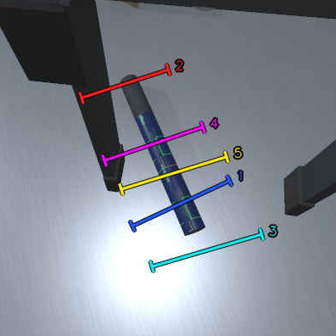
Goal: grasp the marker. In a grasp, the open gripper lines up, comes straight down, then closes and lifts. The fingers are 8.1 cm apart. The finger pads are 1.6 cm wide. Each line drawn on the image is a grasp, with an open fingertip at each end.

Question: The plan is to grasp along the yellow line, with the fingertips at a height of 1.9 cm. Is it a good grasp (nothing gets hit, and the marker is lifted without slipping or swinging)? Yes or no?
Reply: No
